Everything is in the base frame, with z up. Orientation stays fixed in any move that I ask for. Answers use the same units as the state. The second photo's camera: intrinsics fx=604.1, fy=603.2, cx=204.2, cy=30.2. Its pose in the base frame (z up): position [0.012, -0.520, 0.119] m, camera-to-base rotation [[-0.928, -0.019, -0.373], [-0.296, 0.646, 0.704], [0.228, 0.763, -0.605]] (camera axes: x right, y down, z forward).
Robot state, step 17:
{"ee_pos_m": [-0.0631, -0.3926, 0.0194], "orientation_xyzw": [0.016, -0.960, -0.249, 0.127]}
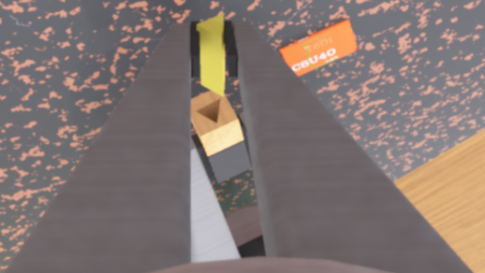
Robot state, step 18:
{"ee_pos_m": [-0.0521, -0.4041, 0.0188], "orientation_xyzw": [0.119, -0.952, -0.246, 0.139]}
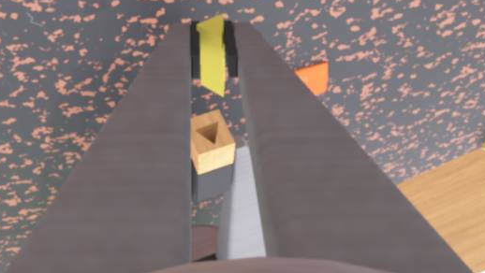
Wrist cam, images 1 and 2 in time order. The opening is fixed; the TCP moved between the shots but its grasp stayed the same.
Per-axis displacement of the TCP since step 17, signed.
[0.0110, -0.0115, -0.0006]
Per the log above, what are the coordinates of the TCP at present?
[-0.0521, -0.4041, 0.0188]
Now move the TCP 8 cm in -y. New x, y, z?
[-0.0521, -0.4841, 0.0188]
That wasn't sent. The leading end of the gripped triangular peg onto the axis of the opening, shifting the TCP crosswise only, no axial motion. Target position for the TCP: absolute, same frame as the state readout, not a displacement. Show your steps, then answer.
Now at [-0.0521, -0.4041, 0.0188]
Move by [0.0010, 0.0004, -0.0022]
x: -0.0521 + 0.0010 = -0.0511
y: -0.4041 + 0.0004 = -0.4037
z: 0.0188 - 0.0022 = 0.0166
Answer: [-0.0511, -0.4037, 0.0166]
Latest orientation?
[0.119, -0.952, -0.246, 0.139]
